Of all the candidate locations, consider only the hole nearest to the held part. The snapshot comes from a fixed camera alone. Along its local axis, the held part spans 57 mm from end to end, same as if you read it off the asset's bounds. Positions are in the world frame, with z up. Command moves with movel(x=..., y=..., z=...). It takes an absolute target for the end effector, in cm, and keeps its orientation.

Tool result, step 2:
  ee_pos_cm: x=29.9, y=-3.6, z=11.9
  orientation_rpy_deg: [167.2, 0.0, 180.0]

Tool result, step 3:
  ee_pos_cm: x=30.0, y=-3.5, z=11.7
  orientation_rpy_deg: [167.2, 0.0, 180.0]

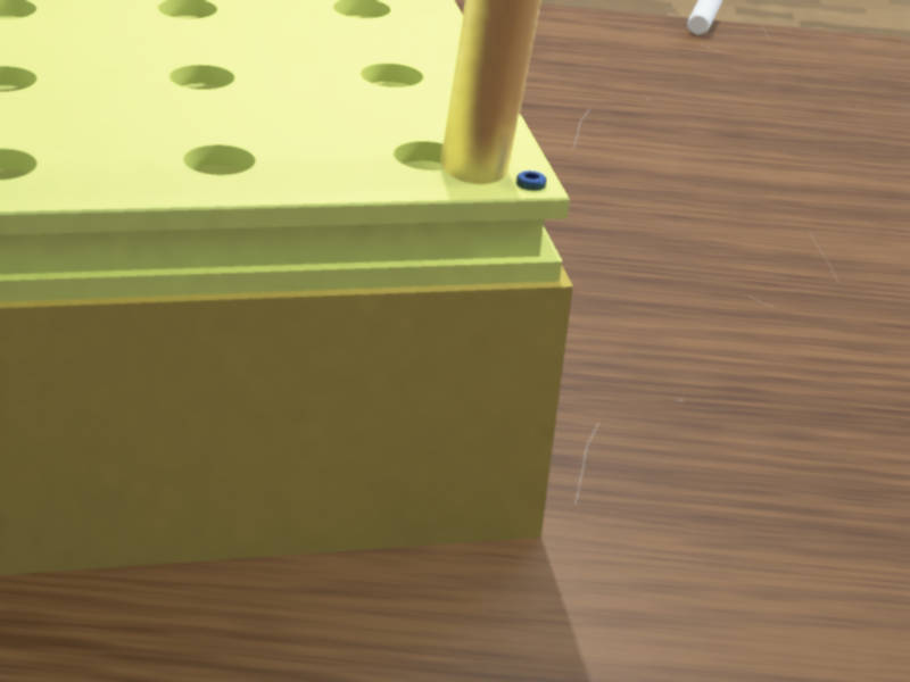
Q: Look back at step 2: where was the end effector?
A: x=29.9, y=-3.6, z=11.9
